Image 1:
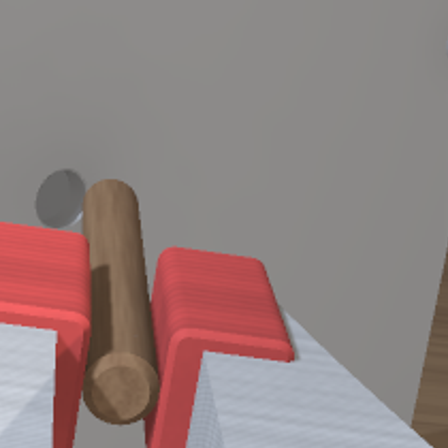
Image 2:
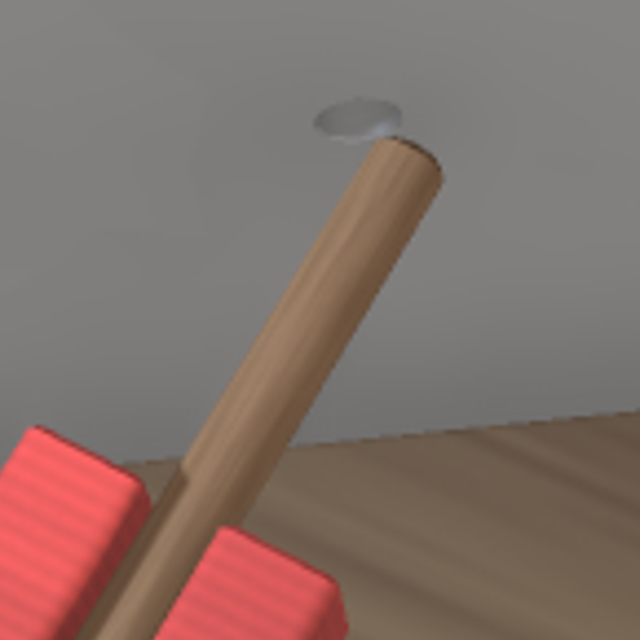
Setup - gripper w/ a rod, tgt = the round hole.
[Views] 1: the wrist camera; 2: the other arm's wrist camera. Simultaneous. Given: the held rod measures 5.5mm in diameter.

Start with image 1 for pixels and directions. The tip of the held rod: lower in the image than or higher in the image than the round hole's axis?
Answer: Higher
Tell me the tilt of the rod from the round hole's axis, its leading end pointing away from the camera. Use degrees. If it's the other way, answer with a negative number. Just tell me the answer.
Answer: +32
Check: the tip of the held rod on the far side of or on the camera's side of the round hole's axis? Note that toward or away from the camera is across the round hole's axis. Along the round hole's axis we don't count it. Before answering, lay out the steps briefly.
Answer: Image 1: leading end at (110, 204), round hole at (62, 199)
Image 2: leading end at (414, 154), round hole at (359, 120)
Let g be the gap along the axis, d the offset away from image 1's camera, and s the offset downward in image 1
s ≈ -1.6 mm
In image 1 it looks 4.4 mm out along the axis: 0.61 g + 0.79 d + 0.01 s = 4.4
In image 2 it looks 2.7 mm out along the axis: 0.89 g + 0.17 d + 0.43 s = 2.7
Solving: g = 3.2 mm, d = 3.1 mm
Answer: Far side
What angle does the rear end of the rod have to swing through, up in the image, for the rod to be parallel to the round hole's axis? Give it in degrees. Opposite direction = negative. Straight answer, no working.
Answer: +14
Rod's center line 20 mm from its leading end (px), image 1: (113, 265)
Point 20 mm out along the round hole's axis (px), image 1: (186, 257)
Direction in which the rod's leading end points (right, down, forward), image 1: [-0.04, -0.34, 0.94]
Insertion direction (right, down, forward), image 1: [-0.60, -0.32, 0.74]
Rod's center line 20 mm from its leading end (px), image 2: (269, 395)
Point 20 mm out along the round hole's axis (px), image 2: (386, 385)
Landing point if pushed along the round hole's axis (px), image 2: (409, 113)
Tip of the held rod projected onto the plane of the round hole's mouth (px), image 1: (91, 195)
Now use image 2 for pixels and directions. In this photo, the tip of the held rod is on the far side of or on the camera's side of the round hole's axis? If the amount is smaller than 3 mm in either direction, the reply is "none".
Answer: none
